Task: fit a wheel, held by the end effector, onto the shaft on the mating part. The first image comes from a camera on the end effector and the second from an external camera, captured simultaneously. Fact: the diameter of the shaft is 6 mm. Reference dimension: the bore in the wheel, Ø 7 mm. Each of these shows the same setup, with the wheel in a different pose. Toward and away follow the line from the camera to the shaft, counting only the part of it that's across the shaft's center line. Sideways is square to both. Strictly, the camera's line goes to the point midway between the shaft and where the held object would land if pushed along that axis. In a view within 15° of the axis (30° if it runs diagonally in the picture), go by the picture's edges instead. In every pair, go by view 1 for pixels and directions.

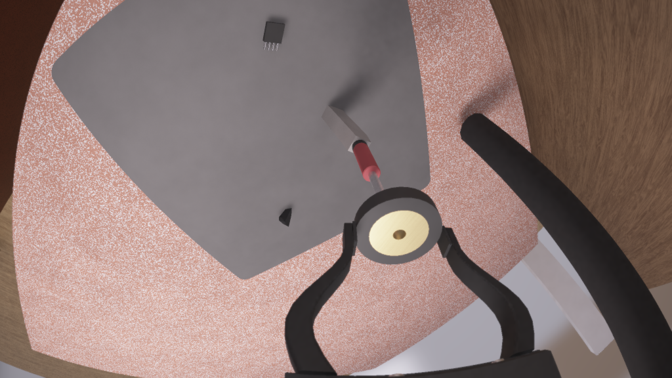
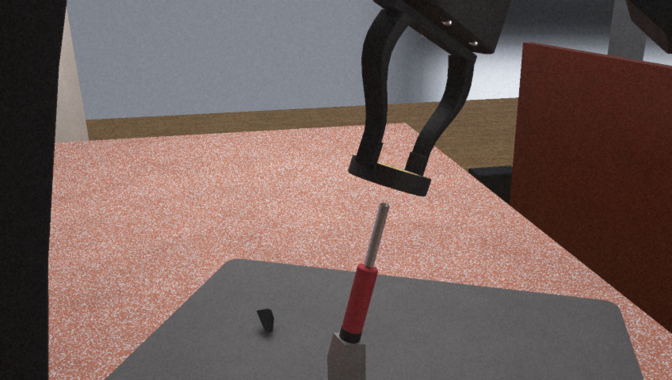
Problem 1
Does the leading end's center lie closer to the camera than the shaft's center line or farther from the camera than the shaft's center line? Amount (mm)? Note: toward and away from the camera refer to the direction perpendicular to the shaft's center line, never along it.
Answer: farther, 2.0 mm
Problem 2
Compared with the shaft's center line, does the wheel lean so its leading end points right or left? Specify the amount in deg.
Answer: right, 6.1°
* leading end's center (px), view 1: [396, 222]
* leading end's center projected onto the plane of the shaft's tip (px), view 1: [390, 209]
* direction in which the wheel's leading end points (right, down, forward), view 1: [0.00, -0.54, 0.84]

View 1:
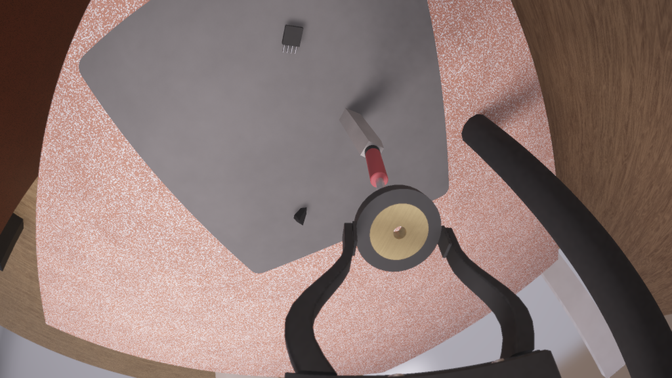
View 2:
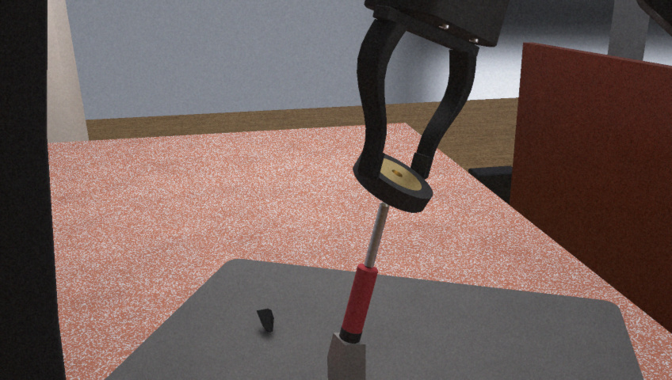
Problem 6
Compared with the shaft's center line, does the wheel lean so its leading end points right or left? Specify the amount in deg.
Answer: left, 7.5°
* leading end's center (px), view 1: [395, 225]
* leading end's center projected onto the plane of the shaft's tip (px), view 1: [392, 215]
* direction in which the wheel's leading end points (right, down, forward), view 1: [-0.03, -0.23, 0.97]

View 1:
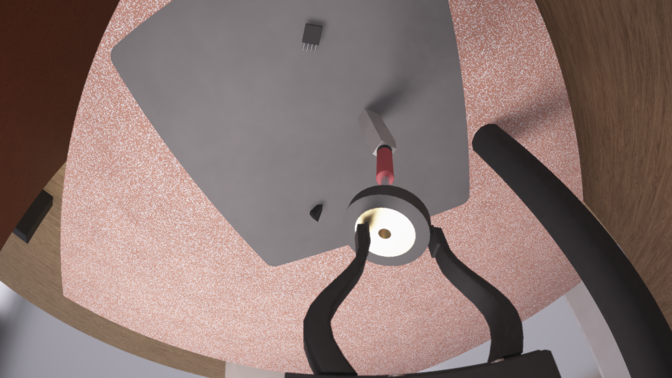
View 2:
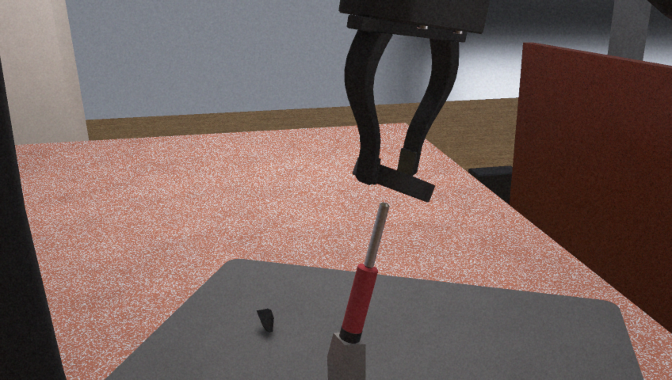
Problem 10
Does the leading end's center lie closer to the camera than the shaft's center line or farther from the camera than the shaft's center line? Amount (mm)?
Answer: closer, 1.1 mm
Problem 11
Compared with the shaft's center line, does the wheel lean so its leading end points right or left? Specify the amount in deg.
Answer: right, 10.8°
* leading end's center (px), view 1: [388, 222]
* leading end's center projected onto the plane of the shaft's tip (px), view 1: [388, 211]
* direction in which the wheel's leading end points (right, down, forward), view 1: [0.33, -0.49, 0.81]

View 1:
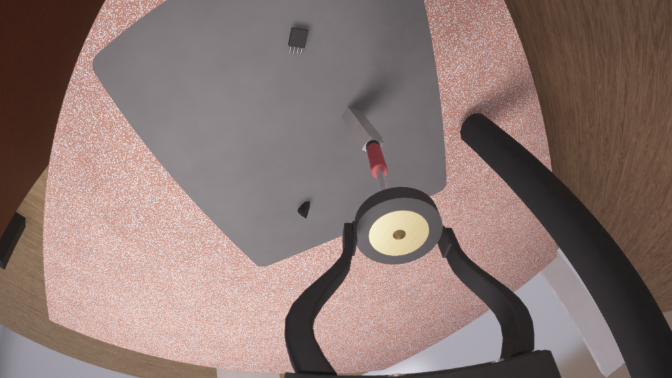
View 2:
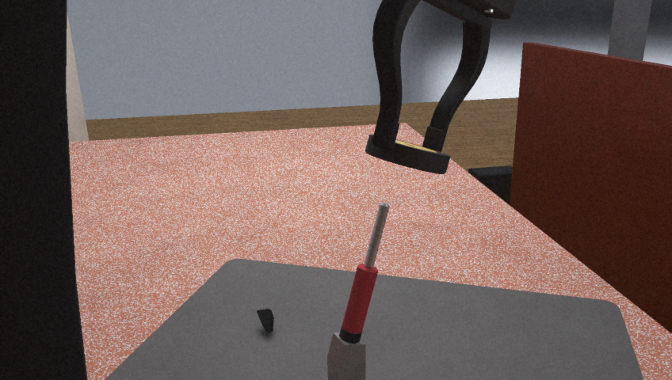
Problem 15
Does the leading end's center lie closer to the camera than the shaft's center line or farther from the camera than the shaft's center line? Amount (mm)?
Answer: closer, 5.2 mm
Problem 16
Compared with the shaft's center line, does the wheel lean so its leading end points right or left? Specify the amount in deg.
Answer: right, 2.2°
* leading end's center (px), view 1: [396, 221]
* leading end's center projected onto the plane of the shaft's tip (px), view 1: [389, 195]
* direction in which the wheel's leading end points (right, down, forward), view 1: [0.04, -0.55, 0.84]
